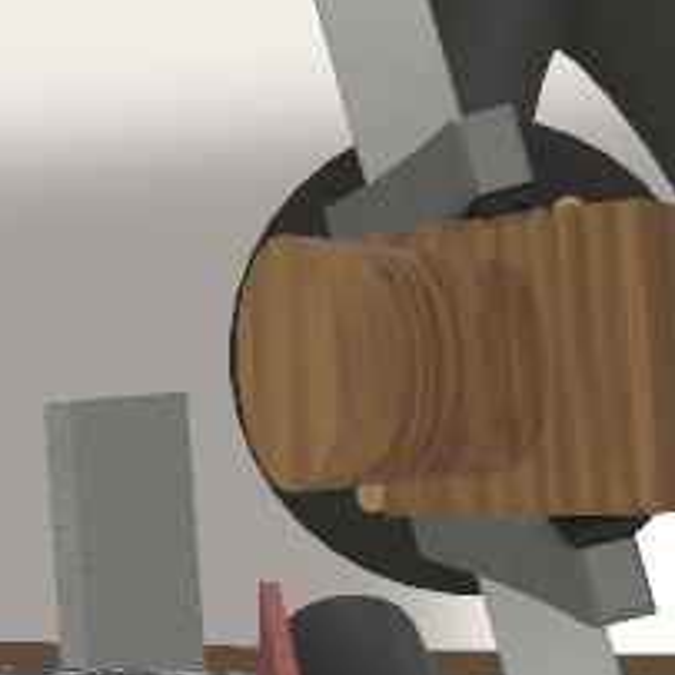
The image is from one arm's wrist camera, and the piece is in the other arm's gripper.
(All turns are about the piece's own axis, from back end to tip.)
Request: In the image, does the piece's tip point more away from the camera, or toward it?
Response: toward

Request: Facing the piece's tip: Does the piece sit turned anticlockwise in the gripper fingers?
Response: no

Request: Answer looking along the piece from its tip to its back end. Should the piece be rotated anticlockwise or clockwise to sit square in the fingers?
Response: anticlockwise
